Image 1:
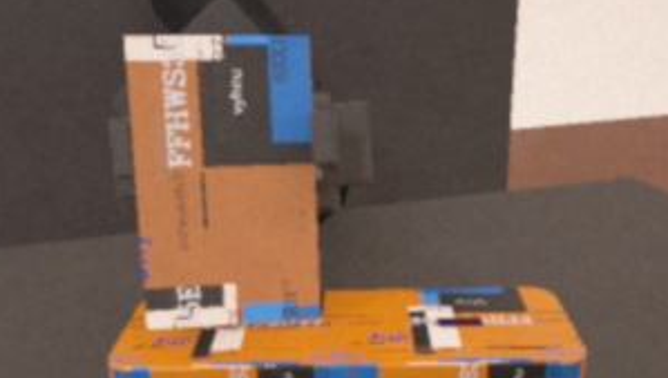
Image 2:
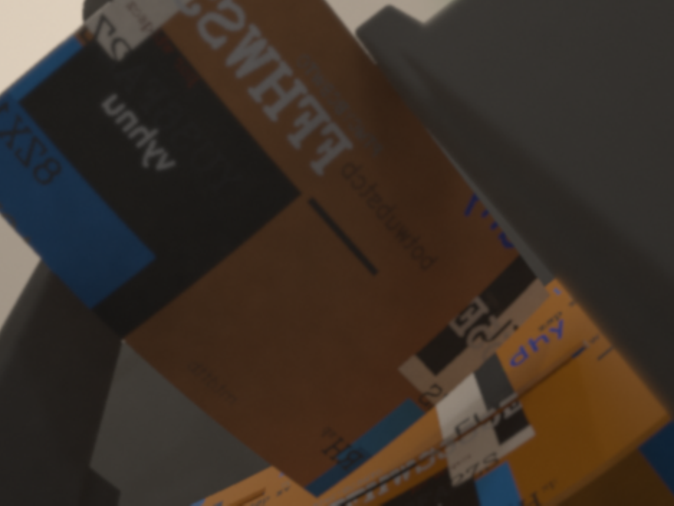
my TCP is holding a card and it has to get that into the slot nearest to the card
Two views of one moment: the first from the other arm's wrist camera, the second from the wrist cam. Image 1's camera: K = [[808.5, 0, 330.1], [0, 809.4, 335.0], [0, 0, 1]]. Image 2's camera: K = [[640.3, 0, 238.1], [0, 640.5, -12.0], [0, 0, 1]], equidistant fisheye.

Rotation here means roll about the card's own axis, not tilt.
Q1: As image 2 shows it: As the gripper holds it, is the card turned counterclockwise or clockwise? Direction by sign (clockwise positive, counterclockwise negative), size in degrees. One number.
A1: -13
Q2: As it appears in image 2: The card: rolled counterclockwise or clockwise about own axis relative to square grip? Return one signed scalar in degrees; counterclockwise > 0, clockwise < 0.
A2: 13
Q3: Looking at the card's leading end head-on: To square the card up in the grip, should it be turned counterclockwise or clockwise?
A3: Counterclockwise
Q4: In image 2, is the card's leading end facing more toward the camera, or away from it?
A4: Away
